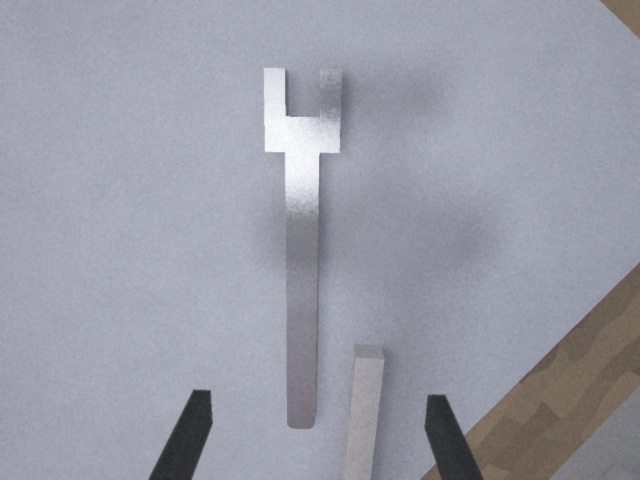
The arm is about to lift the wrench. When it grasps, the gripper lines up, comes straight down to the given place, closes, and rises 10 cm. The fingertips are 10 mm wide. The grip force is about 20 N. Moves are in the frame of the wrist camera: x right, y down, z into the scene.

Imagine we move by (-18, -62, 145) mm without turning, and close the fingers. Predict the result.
It's held firmly, and lifts cleanly.

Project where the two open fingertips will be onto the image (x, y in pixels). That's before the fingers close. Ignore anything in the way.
(246, 206) and (334, 208)
